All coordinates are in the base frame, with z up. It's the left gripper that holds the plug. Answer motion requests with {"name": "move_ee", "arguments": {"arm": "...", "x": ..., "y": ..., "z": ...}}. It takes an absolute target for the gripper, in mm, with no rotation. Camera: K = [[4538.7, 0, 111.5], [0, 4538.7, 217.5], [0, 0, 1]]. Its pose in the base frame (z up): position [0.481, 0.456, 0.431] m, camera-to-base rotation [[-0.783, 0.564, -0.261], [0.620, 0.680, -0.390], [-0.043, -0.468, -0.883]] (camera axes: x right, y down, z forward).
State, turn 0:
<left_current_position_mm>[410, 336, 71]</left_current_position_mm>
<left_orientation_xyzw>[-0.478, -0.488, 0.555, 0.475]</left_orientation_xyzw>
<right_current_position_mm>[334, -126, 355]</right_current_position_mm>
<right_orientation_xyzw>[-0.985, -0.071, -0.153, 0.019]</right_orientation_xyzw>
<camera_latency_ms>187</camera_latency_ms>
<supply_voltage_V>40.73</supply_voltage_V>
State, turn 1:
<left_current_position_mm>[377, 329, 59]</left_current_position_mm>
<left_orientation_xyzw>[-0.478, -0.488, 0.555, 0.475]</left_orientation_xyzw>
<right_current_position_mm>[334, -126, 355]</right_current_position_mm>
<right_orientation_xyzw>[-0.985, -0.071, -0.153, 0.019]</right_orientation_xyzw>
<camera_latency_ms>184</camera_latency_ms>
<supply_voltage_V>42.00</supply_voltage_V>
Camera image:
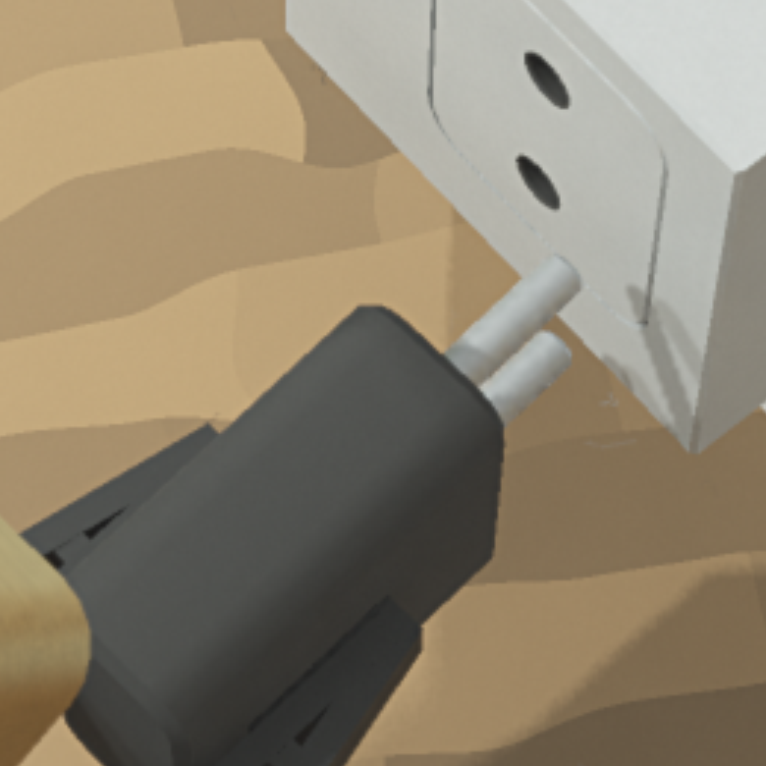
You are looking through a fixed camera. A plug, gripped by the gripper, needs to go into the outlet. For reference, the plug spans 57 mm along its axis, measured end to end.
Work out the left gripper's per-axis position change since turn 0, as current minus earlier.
[-33, -7, -12]
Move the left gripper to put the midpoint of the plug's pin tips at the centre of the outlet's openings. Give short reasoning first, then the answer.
Now at [377, 329, 59]
Move by [-5, -10, 13]
x: 377 - 5 = 372
y: 329 - 10 = 319
z: 59 + 13 = 72
So: {"name": "move_ee", "arguments": {"arm": "left", "x": 372, "y": 319, "z": 72}}
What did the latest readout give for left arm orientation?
[-0.478, -0.488, 0.555, 0.475]
